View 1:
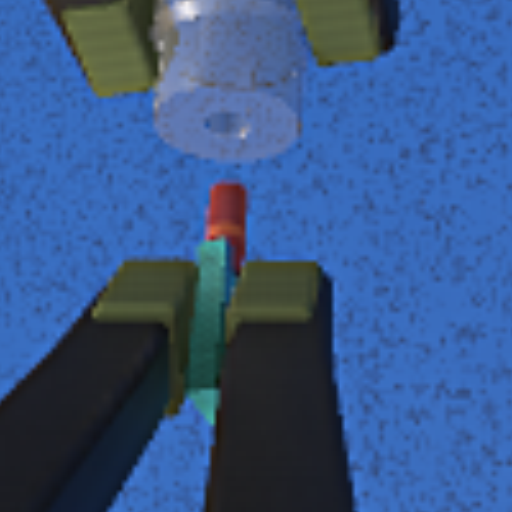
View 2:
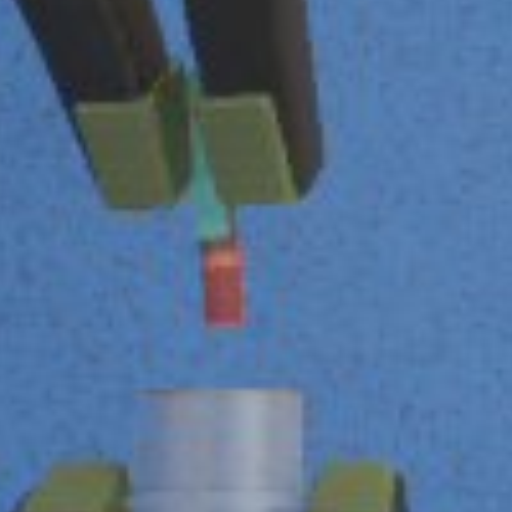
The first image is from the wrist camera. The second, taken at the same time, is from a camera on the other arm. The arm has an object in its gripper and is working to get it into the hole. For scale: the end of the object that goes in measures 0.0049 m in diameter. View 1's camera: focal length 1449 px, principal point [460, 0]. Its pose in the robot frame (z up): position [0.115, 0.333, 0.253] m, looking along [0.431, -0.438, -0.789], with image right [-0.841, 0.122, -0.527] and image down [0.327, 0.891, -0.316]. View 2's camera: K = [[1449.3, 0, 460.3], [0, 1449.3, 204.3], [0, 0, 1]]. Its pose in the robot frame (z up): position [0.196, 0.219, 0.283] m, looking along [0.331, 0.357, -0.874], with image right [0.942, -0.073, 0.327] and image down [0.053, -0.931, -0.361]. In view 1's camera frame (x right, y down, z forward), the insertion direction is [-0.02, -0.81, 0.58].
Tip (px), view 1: [229, 191]
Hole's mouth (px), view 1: [227, 124]
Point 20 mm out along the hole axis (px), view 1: [214, 265]
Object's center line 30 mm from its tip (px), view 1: [214, 403]
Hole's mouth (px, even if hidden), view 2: [220, 392]
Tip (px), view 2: [224, 322]
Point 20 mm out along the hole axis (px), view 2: [224, 226]
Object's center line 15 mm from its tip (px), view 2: [214, 199]
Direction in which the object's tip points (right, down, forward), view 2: [0.08, 1.00, -0.03]
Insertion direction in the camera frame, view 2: [0.01, 0.98, -0.18]
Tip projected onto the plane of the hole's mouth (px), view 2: [222, 393]
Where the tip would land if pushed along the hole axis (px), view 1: [234, 133]

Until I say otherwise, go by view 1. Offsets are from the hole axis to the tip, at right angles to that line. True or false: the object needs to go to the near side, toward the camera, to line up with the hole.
True

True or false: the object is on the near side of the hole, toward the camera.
False

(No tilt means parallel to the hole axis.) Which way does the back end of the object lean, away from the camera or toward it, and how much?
Toward the camera, 9 degrees.

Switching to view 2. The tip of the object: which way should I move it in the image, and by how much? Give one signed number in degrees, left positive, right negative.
6°
